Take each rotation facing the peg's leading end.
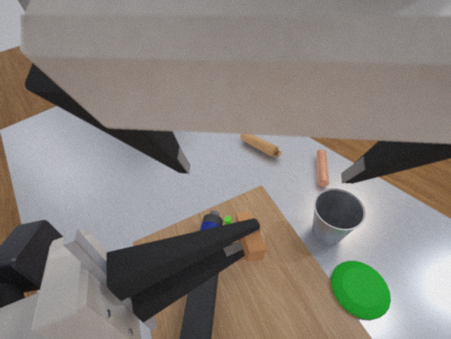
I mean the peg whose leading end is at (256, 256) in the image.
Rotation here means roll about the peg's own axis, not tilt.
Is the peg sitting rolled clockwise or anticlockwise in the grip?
Clockwise
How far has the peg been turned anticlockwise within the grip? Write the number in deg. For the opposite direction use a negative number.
-11
